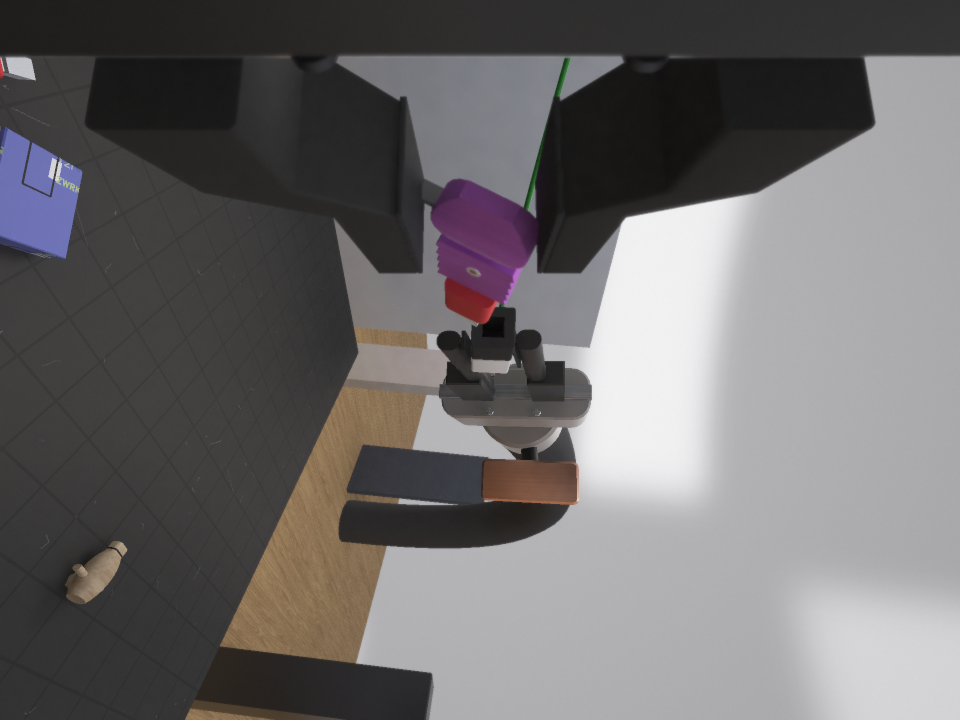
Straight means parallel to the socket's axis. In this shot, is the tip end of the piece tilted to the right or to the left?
It's tilted to the left.
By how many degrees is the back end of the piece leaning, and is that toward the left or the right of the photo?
4°, toward the right.
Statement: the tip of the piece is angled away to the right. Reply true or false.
false
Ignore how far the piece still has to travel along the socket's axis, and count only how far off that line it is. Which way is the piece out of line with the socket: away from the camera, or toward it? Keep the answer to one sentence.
It is out of line toward the camera.
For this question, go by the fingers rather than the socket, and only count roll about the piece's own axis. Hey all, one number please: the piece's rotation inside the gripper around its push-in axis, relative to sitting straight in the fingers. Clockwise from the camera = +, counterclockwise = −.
26°
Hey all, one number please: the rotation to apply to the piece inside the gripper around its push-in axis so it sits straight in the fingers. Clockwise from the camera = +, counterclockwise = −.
-26°
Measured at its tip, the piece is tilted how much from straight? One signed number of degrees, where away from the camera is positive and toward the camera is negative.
+4°
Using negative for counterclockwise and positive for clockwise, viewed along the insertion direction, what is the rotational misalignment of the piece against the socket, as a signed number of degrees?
+23°
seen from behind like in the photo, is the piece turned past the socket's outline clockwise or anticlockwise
clockwise
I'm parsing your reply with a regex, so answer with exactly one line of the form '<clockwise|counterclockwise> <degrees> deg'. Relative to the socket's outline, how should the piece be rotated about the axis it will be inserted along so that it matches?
counterclockwise 23 deg
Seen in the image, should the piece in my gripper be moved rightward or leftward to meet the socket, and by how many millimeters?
Rightward, 9 mm
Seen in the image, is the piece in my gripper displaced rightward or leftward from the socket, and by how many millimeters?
Leftward, 9 mm
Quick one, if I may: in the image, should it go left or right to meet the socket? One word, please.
right
